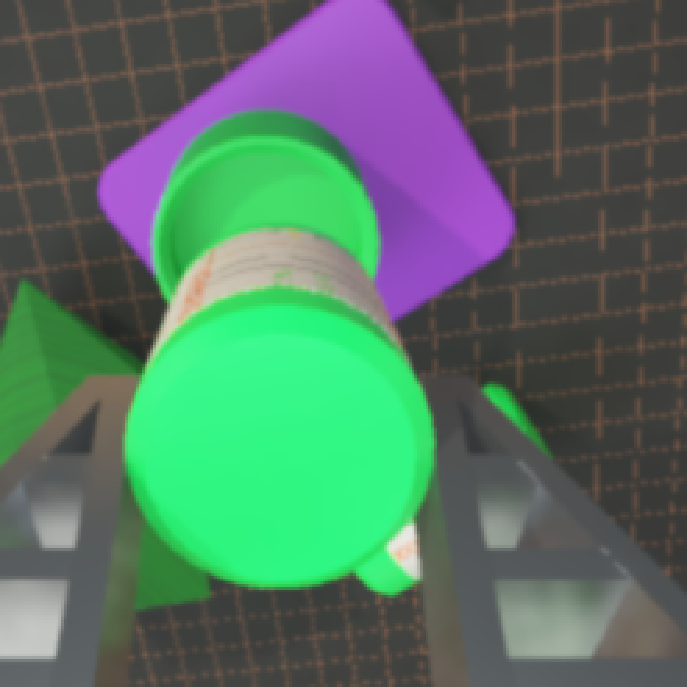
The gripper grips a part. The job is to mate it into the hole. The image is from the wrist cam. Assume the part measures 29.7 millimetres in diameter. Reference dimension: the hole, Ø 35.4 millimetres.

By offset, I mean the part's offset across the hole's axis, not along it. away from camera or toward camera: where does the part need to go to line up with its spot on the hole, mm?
away from camera, 3.8 mm

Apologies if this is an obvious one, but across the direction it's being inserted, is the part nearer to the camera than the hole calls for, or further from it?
nearer

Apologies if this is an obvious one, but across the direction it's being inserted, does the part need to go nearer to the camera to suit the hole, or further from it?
further

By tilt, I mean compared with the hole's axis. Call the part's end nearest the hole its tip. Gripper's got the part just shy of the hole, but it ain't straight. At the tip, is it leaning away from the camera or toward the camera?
Away

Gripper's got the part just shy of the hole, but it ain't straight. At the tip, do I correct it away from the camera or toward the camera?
Toward

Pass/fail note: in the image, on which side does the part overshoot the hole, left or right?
Right

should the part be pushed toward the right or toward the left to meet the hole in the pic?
toward the left
